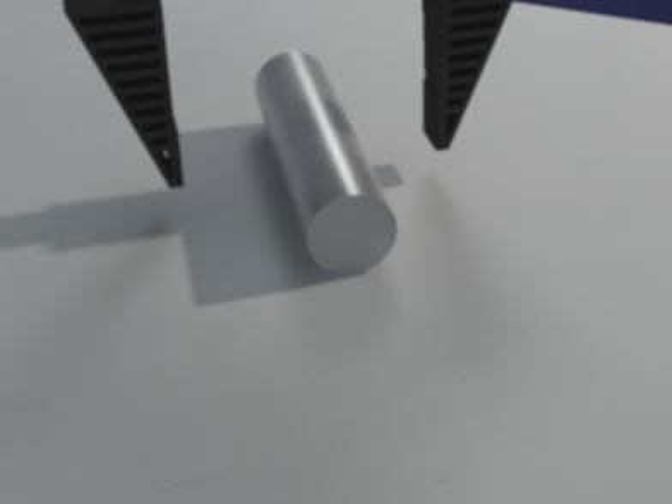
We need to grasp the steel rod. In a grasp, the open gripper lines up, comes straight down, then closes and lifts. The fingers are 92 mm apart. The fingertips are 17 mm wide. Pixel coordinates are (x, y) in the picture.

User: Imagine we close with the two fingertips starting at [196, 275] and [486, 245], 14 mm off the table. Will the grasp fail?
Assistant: Yes.
